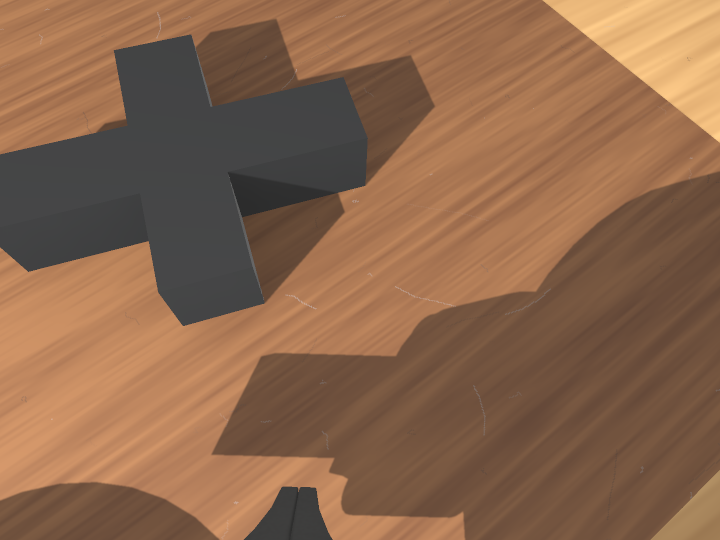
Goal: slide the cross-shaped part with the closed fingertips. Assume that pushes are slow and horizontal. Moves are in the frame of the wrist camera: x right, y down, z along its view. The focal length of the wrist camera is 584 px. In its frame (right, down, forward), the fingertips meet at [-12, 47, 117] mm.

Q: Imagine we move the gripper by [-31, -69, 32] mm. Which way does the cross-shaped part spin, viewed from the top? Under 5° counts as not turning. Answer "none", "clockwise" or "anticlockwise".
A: none
